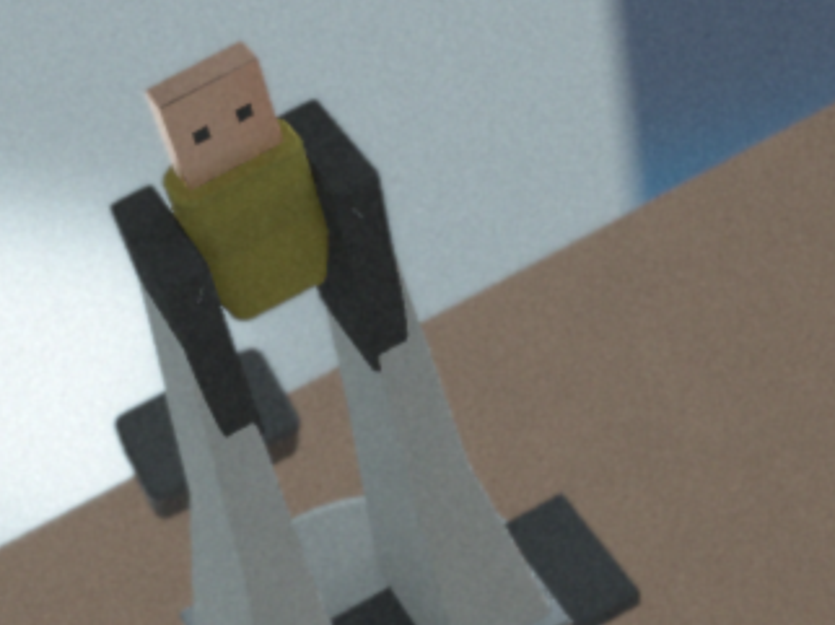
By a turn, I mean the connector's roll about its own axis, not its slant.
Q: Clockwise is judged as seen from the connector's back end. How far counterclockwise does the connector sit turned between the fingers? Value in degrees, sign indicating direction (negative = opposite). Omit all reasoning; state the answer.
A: 0
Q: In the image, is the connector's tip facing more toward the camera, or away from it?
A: Toward
